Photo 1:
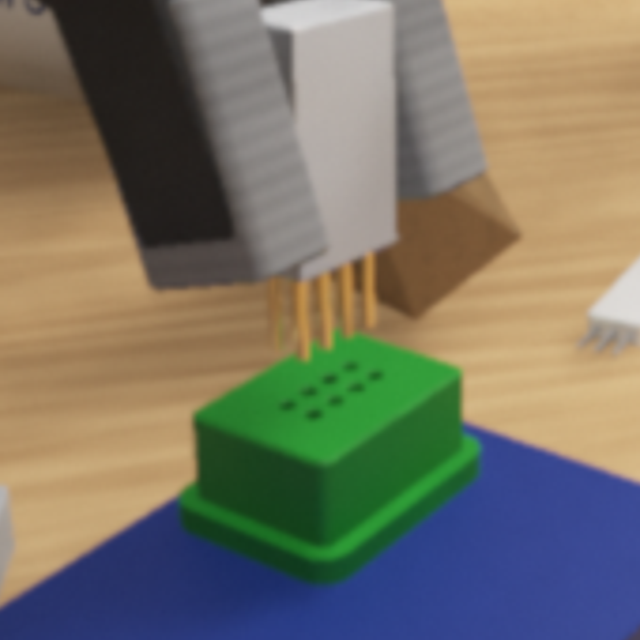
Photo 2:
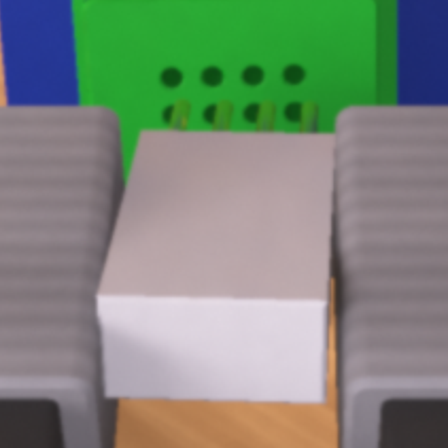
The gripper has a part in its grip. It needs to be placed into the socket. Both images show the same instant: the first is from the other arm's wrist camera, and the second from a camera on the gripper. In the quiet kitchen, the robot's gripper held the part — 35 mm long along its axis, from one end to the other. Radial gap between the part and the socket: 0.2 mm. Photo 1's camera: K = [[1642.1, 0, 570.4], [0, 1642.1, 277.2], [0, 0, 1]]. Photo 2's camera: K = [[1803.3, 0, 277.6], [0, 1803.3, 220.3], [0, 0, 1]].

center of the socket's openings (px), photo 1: (331, 389)
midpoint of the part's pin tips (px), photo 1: (323, 336)
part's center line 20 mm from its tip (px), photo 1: (317, 154)
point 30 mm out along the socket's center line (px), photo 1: (324, 125)
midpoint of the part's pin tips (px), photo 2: (246, 126)
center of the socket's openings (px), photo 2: (234, 96)
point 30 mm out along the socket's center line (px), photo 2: (225, 253)
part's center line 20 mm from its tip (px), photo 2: (229, 243)
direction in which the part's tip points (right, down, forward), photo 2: [0.05, -0.47, 0.88]
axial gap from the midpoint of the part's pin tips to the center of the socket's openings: 6.8 mm
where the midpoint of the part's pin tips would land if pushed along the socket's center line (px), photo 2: (247, 95)
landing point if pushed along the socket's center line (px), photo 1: (324, 393)

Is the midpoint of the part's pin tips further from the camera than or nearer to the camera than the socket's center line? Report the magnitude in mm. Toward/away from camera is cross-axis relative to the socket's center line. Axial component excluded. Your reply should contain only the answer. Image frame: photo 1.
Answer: 0.9 mm nearer

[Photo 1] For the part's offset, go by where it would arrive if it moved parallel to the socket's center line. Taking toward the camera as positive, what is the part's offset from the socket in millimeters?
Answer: 0.9 mm

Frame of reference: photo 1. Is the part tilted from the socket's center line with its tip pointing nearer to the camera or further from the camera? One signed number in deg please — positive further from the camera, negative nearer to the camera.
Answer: -4

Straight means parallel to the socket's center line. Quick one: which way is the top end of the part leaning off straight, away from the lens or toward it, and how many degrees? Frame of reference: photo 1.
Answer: Away from the lens, 4°

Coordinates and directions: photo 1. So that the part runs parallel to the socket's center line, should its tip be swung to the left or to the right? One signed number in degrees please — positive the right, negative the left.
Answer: 0

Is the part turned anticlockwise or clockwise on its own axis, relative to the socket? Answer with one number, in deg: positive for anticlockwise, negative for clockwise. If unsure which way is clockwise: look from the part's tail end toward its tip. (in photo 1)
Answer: -1

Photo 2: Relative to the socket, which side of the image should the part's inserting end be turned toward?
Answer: Left

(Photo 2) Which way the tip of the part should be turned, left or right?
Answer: It should be turned to the left.
